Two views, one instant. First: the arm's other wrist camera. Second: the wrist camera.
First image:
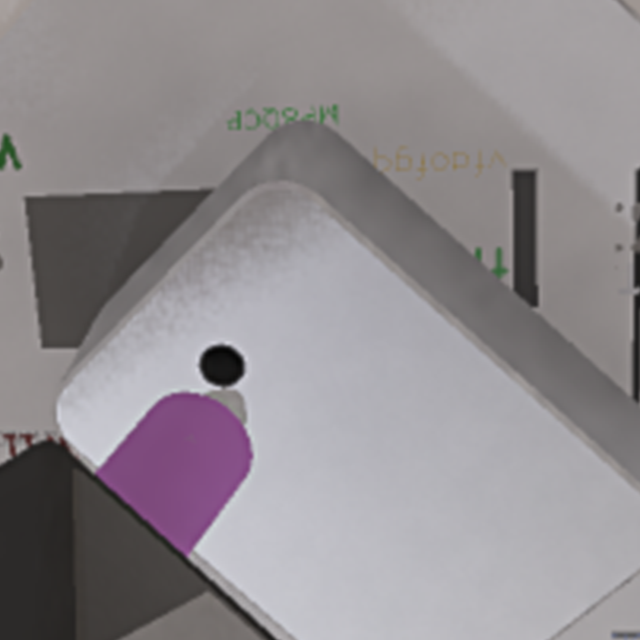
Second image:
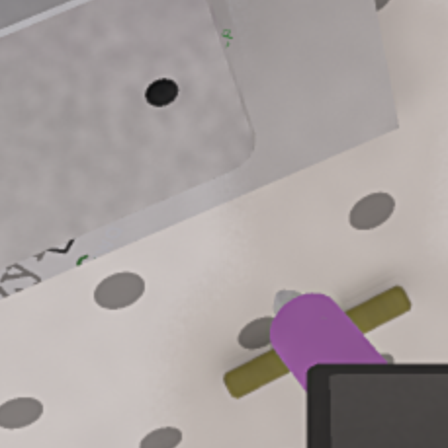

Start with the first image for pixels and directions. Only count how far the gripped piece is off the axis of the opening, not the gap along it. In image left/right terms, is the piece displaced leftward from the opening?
No
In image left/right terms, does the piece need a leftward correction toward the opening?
Yes
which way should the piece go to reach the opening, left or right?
left
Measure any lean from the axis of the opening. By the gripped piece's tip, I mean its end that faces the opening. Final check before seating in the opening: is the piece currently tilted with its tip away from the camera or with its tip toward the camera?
It is tilted with its tip 10.5° toward the camera.
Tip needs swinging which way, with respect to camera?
Away from the camera.
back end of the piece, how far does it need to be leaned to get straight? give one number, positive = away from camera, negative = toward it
-10.5°
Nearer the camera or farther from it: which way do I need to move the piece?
Farther from it.
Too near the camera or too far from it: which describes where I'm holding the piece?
Too near the camera.
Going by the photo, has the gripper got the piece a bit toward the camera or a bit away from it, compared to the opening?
A bit toward the camera, 10.9 mm.
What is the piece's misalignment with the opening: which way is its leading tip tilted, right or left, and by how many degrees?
Right, 11.8 degrees
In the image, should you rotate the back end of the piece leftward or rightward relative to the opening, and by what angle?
Rightward, 11.8°
